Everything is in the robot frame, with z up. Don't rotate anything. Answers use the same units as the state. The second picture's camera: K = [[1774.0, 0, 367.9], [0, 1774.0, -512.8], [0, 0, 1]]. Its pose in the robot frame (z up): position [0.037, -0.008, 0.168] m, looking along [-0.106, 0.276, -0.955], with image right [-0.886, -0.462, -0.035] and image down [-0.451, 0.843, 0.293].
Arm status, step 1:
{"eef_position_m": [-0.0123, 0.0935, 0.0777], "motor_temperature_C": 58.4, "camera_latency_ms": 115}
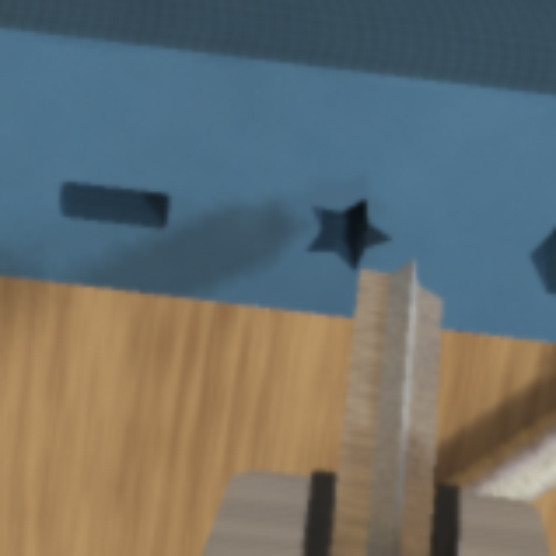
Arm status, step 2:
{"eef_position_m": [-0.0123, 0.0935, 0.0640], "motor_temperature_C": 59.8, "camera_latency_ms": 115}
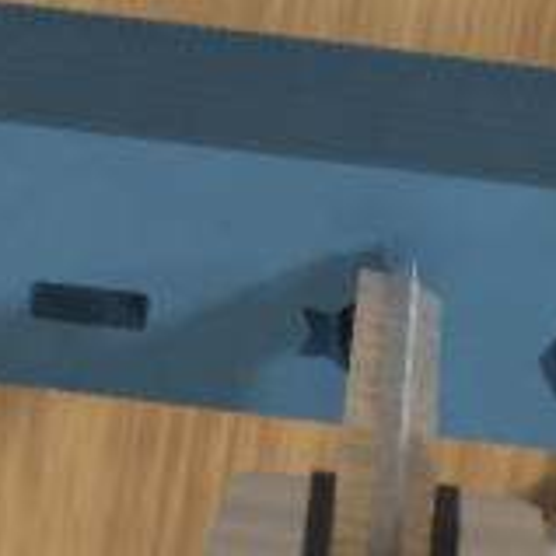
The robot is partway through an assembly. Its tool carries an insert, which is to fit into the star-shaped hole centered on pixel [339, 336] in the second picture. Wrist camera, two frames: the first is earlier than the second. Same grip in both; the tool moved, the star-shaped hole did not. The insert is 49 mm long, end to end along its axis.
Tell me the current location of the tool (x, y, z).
[-0.0123, 0.0935, 0.0640]
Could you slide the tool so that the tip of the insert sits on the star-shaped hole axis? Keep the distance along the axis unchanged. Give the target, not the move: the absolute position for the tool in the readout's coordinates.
[-0.0115, 0.1034, 0.0640]
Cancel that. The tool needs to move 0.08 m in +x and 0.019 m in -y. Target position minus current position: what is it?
[0.0800, -0.0190, 0.0000]
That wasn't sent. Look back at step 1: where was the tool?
[-0.0123, 0.0935, 0.0777]
